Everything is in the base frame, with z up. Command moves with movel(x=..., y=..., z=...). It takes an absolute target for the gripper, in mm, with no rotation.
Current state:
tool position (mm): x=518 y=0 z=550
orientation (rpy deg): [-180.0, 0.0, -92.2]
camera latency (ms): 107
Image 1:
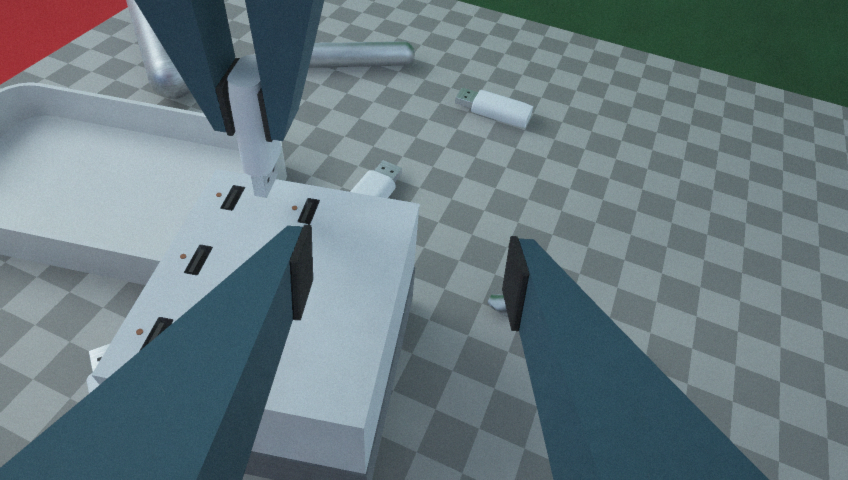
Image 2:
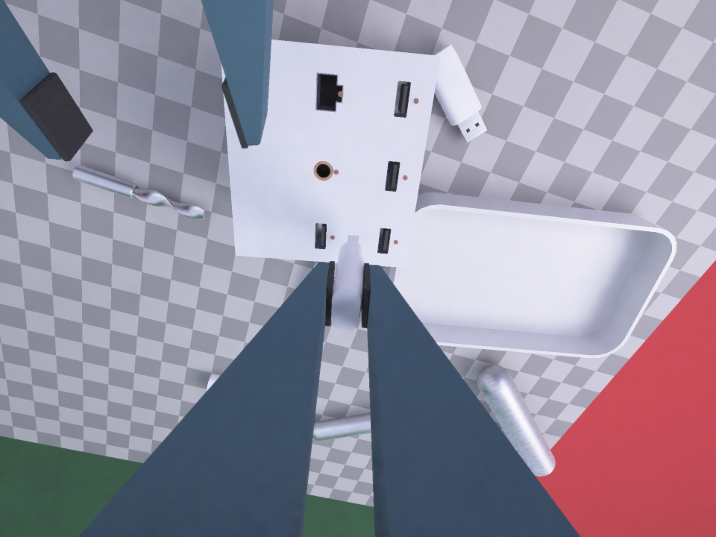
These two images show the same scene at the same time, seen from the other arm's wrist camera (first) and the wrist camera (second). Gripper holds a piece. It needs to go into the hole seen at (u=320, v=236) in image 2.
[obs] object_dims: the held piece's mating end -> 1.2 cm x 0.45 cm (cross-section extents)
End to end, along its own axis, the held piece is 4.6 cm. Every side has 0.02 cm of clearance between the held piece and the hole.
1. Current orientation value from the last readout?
[-180.0, 0.0, -92.2]
